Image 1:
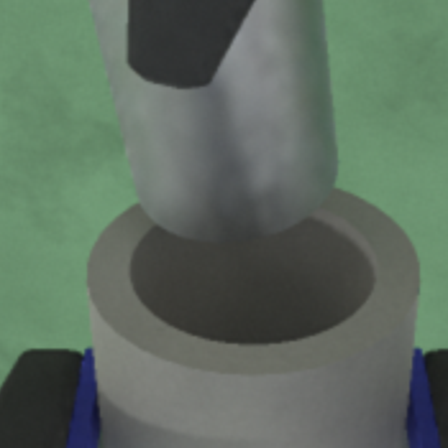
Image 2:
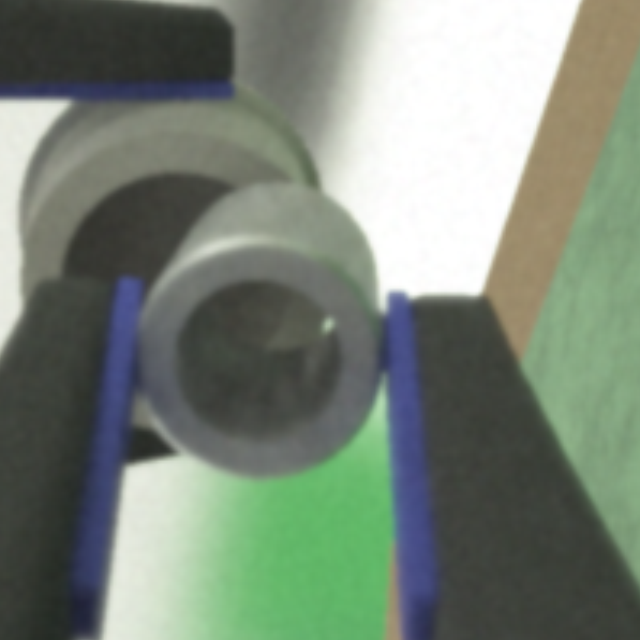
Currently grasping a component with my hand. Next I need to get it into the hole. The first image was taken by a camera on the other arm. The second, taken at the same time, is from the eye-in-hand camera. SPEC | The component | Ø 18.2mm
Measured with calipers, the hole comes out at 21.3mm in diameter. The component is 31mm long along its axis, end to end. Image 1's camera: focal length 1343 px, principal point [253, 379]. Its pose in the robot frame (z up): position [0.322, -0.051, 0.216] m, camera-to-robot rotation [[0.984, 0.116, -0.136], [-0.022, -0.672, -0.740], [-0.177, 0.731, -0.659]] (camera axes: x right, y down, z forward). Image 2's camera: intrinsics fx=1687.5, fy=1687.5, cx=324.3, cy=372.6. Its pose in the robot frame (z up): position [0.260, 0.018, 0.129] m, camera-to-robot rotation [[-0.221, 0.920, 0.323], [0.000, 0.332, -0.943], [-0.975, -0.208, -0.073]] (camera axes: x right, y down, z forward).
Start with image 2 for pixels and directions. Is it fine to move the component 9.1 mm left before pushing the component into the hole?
No. Swing the component's tail end 6° right and 8° away from the camera, pivoting on its tip. Then make that move, and guide it straight in.
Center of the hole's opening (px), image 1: [253, 265]
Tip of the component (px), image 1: [236, 172]
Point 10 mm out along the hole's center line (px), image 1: [253, 166]
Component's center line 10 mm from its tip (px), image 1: [221, 81]
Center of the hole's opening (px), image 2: [177, 285]
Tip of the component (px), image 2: [279, 283]
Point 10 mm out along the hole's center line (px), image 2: [180, 321]
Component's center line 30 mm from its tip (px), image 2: [258, 359]
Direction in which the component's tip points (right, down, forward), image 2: [0.02, -0.24, 0.97]
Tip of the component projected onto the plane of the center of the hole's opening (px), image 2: [275, 271]
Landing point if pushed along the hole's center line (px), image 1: [236, 206]
